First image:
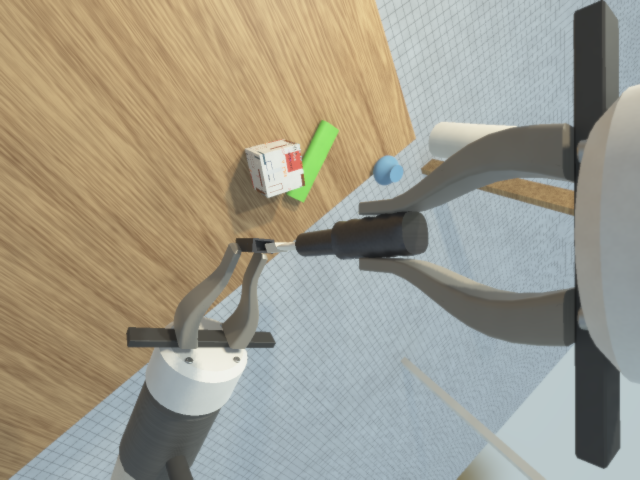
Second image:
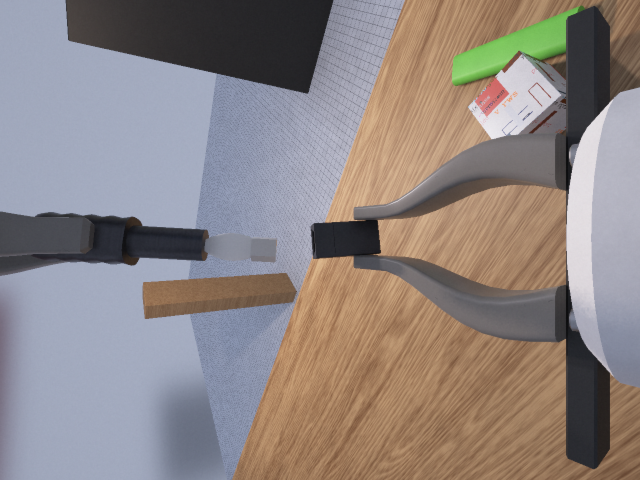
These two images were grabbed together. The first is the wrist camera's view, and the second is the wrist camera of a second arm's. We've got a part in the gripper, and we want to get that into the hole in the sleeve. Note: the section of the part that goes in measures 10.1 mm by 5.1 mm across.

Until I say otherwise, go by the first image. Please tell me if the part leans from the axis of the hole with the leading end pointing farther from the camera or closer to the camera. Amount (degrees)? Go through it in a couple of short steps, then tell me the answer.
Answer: Leading end at (272, 248)
50 mm back along its center line: (336, 241)
If it were straight, that would be at (324, 250)
The difference has a component of 11.9 px farther from the camera
At about 1.79 px/mm, that's 11.9 / 1.79 = 6.6 mm
Its rear end leans asin(6.6 / 50) = 8° that way, so its leading end points closer to the camera
=> 8° closer

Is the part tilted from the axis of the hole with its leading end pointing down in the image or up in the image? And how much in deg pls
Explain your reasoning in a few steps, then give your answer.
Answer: Leading end at (272, 248)
50 mm back along its center line: (336, 241)
If it were straight, that would be at (324, 250)
The difference has a component of 10.1 px up in the image
At about 2.24 px/mm, that's 10.1 / 2.24 = 4.5 mm
Its rear end leans asin(4.5 / 50) = 5° that way, so its leading end points down in the image
=> 5° down

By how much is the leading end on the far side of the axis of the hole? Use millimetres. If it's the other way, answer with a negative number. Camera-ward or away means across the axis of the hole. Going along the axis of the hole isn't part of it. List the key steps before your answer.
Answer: The first image: leading end at (272, 248), hole at (263, 245)
The second image: leading end at (276, 249), hole at (313, 241)
Let g be the gap along the axis, d the offset away from the first image's camera, and s the offset downward in the first image
s ≈ 1.2 mm
In the first image it looks 4.8 mm out along the axis: 0.44 g + 0.9 d - 0.01 s = 4.8
In the second image it looks 15.0 mm out along the axis: 0.99 g + 0.02 d - 0.16 s = 15.0
Solving: g = 15.4 mm, d = -2.2 mm
=> -2.2

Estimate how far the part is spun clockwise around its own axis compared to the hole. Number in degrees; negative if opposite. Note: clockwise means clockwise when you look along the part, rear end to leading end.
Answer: -5

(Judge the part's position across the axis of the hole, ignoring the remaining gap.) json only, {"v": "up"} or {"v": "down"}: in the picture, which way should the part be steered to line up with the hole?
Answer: {"v": "up"}
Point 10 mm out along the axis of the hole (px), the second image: (289, 243)
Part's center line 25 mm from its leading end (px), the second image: (213, 245)
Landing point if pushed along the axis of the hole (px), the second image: (314, 246)
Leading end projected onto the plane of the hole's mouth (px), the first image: (260, 247)
